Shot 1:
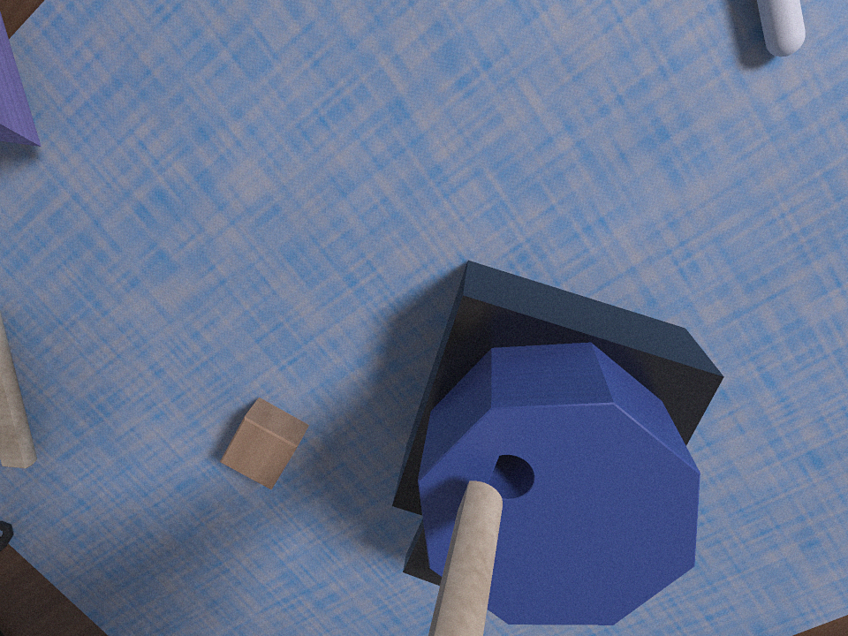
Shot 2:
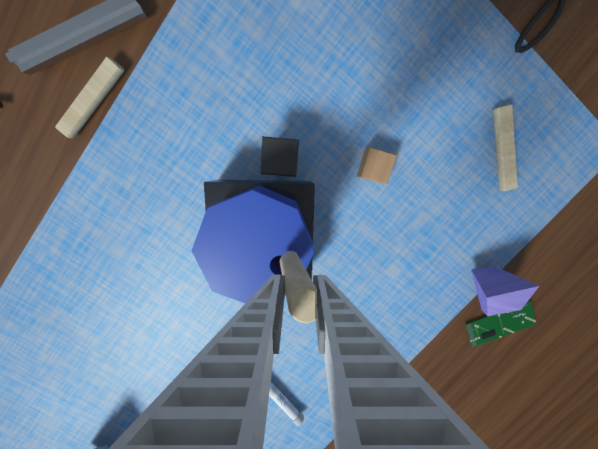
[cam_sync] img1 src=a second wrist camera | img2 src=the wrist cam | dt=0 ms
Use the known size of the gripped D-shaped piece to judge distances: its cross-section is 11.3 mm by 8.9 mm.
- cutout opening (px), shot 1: (507, 477)
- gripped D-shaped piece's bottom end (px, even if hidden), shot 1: (477, 498)
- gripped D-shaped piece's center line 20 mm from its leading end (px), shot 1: (463, 571)
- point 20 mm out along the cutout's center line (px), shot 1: (509, 538)
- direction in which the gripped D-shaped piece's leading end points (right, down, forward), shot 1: [0.22, -0.45, 0.86]
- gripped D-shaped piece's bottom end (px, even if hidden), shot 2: (290, 261)
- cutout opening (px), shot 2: (280, 265)
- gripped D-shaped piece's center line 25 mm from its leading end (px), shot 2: (294, 273)
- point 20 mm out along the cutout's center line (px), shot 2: (278, 280)
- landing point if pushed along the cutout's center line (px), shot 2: (290, 258)
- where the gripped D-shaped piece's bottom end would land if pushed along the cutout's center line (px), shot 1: (478, 485)
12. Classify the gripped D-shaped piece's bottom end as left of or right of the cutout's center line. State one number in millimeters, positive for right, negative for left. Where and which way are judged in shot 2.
+5.3
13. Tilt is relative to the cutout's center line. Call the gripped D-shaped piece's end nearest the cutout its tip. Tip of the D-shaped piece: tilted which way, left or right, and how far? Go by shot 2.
4° to the left
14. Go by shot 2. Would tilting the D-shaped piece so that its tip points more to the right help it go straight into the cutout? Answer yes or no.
yes
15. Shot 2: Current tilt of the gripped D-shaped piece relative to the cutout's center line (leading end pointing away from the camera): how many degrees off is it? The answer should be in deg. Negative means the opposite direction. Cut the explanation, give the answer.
+8
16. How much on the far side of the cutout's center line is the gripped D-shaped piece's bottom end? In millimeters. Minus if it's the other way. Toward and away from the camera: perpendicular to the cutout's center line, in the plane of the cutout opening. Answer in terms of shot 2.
-4.7
